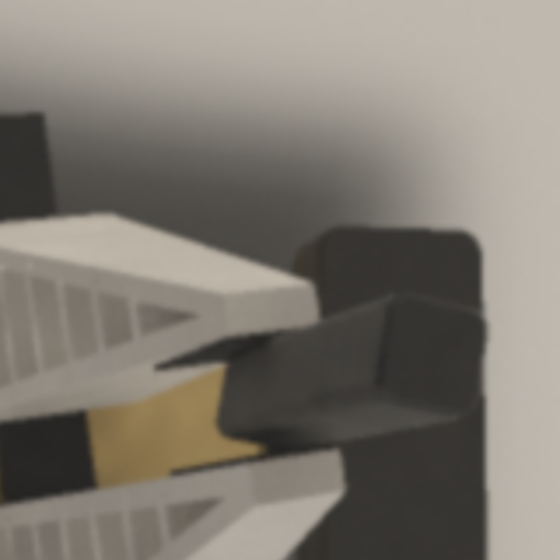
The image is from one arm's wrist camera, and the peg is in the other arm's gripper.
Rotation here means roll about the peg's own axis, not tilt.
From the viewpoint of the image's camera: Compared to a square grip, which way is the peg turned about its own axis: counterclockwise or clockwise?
Clockwise
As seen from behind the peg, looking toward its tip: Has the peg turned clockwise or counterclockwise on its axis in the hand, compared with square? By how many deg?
Counterclockwise, 19°
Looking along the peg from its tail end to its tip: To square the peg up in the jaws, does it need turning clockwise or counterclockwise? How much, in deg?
Clockwise, 19°
